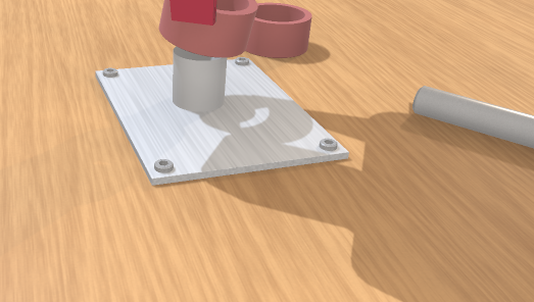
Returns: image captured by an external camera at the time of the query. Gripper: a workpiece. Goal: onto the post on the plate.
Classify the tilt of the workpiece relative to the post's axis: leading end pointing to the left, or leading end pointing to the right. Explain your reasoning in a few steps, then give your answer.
Leading end at (202, 37)
10 mm back along its center line: (208, 12)
If it were straight, that would be at (203, 11)
The difference has a component of 4.9 px to the right
At about 2.68 px/mm, that's 4.9 / 2.68 = 1.8 mm
Its tail end leans asin(1.8 / 10) = 10° that way, so its leading end points to the left
Answer: left
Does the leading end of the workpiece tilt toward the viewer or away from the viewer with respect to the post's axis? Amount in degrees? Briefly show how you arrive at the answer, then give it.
If it were straight, the workpiece would be seen about 71° from end-on
It's seen about 68° from end-on
Its tail end leans 71 - 68 = 3° toward the viewer, so its leading end points away from the viewer
Answer: 3 degrees away
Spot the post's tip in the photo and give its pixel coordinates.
(200, 50)
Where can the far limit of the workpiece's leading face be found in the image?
(203, 20)
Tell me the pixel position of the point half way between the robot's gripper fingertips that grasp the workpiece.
(207, 6)
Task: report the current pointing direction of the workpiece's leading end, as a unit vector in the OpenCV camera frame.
[-0.22, 0.79, 0.57]
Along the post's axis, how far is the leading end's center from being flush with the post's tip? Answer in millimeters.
4.9 mm
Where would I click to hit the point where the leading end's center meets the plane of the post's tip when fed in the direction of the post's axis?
(202, 49)
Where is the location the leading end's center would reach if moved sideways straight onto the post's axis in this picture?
(200, 38)
